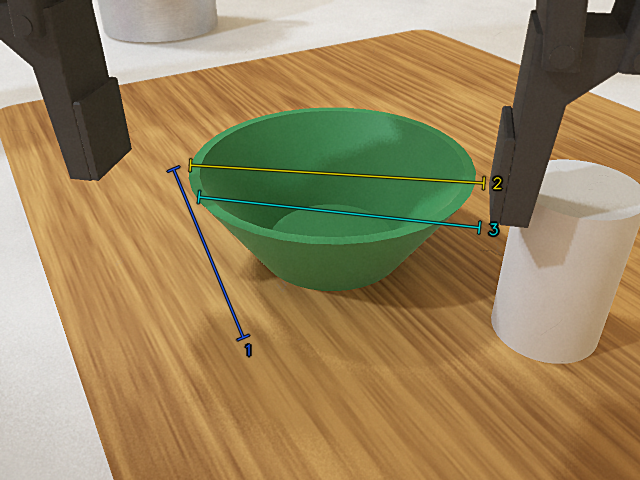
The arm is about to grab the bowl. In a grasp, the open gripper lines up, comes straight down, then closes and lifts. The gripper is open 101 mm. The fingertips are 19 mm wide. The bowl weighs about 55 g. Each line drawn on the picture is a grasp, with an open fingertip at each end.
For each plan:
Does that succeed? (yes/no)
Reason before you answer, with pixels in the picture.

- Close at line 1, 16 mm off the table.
Open fingertips: (173, 169) and (243, 337)
Way in: clear.
The fingers overlap it by 18 mm from their tips.
They meet a corner or a slope.
That's too steep for friction to hold.
Answer: no
